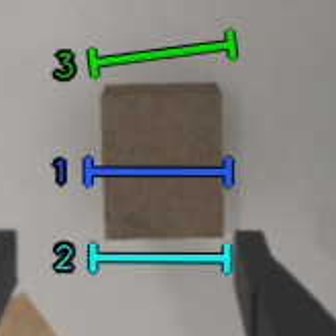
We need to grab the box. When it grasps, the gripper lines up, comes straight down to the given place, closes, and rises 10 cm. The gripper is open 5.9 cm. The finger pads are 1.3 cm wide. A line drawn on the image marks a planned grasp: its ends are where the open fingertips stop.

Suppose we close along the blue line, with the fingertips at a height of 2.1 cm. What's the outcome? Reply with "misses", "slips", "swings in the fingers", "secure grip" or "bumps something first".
secure grip
